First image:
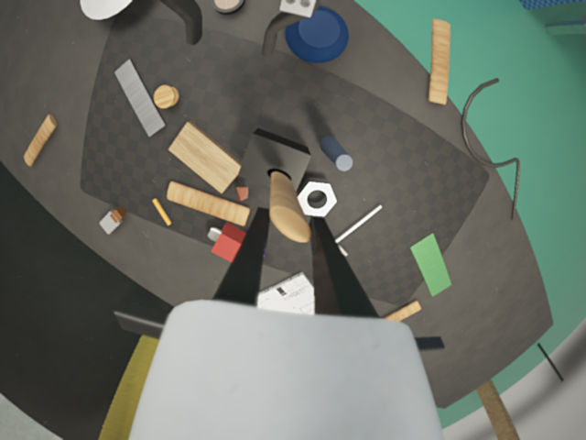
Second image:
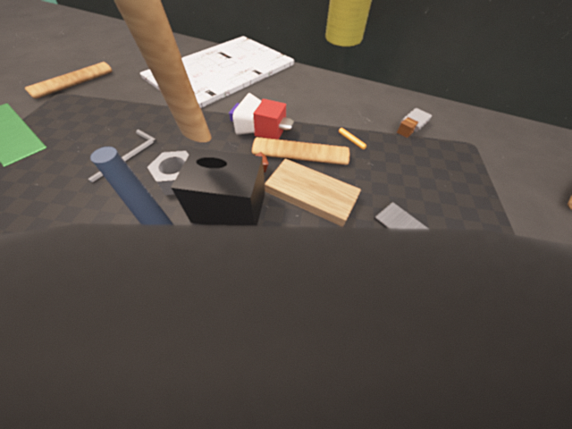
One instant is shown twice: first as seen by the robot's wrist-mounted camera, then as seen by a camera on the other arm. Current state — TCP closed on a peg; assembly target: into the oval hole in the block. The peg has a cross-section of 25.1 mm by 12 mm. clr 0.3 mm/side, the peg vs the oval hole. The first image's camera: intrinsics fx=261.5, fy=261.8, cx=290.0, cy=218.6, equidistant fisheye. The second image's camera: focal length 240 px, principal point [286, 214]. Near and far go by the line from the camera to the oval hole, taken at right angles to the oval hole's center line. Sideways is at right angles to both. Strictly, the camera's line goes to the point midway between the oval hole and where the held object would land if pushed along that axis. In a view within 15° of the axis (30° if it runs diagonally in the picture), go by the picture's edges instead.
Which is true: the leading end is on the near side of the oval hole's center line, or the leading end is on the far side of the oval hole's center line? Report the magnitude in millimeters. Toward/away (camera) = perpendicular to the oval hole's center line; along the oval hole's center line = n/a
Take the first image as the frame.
Near side, 2.9 mm
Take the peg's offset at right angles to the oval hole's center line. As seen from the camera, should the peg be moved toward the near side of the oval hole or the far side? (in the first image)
far
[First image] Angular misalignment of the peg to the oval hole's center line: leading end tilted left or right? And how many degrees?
Left, 3°
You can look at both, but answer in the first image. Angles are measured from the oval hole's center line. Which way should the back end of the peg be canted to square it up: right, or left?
It should be canted left.
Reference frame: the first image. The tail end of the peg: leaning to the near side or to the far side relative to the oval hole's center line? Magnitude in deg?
Near side, 7°
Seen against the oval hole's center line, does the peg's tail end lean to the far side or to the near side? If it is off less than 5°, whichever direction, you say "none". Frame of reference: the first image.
Near side
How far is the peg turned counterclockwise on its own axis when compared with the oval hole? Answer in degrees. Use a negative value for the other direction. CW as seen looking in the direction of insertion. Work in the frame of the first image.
-21
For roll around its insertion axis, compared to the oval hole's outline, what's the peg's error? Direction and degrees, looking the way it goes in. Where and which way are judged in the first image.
Clockwise 21°
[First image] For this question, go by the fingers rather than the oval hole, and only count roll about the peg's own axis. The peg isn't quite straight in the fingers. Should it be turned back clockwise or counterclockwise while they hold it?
It should be turned back counterclockwise, 32 degrees.
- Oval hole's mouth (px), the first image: [279, 175]
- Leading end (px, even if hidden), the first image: [282, 182]
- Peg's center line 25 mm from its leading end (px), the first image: [284, 188]
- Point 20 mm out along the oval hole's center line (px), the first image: [278, 182]
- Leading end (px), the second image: [196, 134]
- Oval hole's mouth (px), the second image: [211, 162]
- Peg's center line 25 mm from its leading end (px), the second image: [182, 103]
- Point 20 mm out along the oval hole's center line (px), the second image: [205, 142]
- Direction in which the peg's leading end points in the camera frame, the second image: [0.00, 0.46, 0.89]
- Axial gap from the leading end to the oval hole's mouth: 29.3 mm
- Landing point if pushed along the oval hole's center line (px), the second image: [206, 165]
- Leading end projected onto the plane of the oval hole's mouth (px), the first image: [283, 173]
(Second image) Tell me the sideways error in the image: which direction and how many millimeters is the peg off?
Left, 4.3 mm
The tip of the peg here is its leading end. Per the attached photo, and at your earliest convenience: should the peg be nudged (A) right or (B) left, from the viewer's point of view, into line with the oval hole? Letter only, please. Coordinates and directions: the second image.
A
